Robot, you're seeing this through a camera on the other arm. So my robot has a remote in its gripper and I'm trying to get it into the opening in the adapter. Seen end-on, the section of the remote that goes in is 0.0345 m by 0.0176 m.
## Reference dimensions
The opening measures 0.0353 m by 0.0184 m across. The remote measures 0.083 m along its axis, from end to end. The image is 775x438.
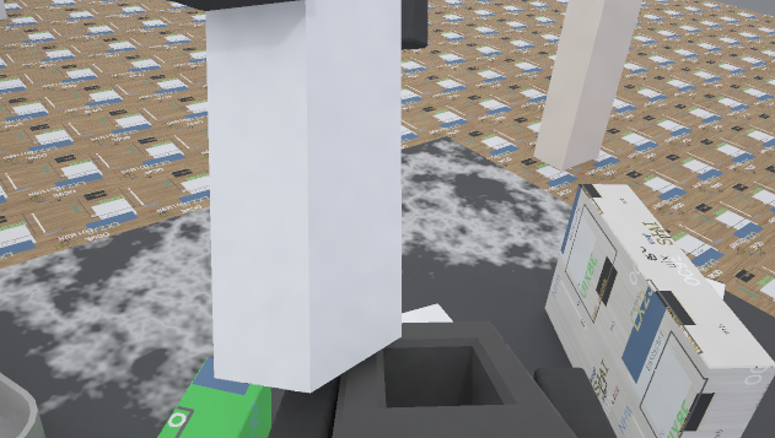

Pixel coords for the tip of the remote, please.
(317, 355)
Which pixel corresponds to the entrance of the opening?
(435, 367)
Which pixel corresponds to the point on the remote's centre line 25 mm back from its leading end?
(316, 214)
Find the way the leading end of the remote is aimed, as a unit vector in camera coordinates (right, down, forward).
[0.00, 1.00, 0.07]
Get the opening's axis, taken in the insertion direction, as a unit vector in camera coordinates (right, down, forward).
[0.02, 1.00, 0.07]
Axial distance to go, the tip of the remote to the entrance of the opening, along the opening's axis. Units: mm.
2.7 mm
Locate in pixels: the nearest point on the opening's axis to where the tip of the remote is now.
(435, 352)
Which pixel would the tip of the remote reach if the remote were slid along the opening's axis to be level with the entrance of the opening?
(318, 370)
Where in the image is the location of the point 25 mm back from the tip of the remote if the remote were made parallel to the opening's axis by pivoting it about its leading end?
(314, 214)
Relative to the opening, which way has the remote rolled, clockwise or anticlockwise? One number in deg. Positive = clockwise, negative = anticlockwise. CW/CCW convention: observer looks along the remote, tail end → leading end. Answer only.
26
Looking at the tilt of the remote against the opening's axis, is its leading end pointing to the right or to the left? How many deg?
Left, 1°
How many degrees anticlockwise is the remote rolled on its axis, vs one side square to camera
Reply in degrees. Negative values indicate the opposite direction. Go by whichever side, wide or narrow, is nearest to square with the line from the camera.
-30
